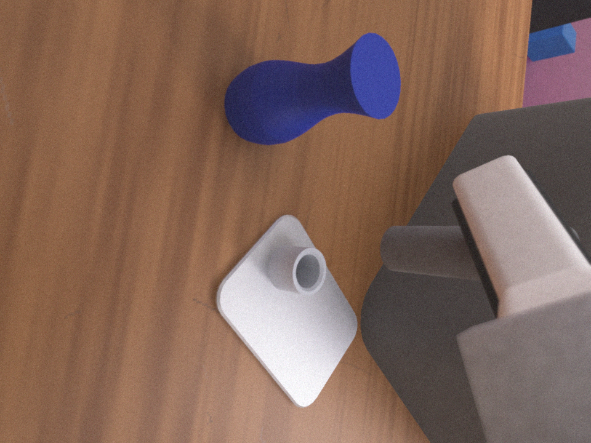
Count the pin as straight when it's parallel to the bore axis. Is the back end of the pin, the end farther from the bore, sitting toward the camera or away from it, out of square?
Toward the camera
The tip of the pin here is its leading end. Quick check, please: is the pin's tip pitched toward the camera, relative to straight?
No
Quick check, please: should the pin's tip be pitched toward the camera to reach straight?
Yes
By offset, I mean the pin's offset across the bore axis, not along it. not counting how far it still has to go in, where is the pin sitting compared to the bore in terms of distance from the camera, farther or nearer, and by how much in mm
nearer, 14 mm
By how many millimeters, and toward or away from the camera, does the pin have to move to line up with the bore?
14 mm away from the camera.
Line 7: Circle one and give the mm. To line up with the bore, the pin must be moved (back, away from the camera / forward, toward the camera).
Back, away from the camera, 14 mm
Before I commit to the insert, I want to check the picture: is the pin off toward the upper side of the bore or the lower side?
It's off toward the upper side in the picture.
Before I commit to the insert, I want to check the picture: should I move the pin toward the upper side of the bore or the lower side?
Move it toward the lower side in the picture.
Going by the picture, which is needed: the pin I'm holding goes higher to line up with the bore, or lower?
lower
